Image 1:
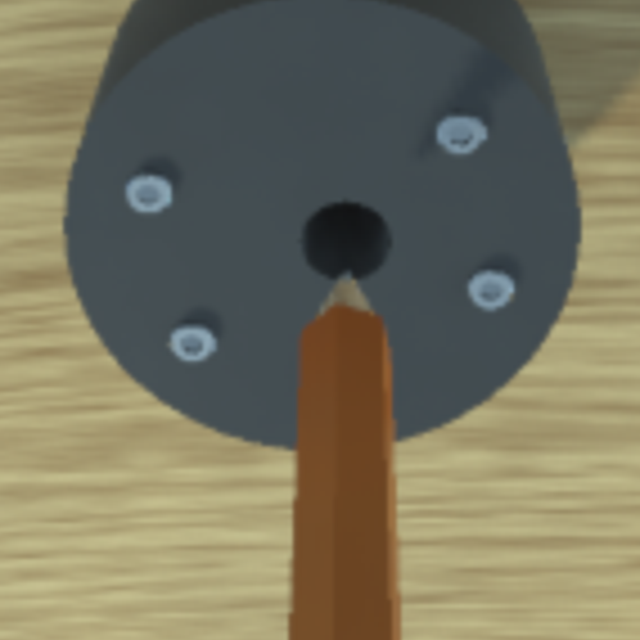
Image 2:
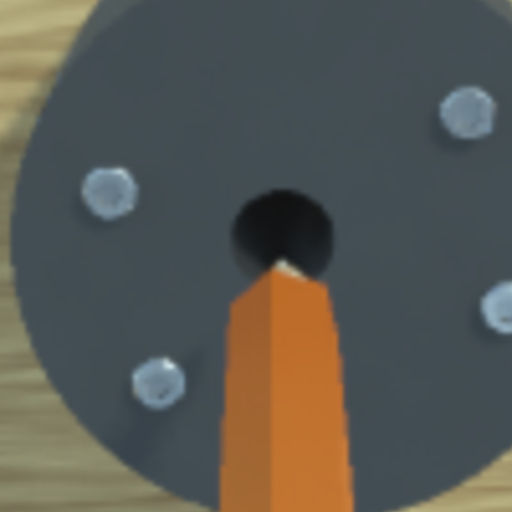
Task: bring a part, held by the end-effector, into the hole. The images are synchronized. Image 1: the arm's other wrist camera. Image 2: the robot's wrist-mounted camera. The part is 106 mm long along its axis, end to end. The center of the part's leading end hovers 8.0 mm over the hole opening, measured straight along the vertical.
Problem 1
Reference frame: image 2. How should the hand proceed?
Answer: It's lined up and straight, so guide it straight in.
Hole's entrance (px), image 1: (346, 241)
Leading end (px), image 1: (346, 277)
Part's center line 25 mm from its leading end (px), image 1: (346, 408)
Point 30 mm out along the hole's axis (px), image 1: (346, 390)
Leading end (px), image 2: (283, 268)
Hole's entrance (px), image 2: (282, 240)
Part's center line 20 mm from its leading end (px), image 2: (284, 351)
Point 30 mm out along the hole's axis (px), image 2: (284, 360)
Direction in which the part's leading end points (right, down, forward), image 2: [-0.07, -0.37, 0.93]
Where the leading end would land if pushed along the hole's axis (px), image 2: (282, 240)
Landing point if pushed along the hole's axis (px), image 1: (346, 241)
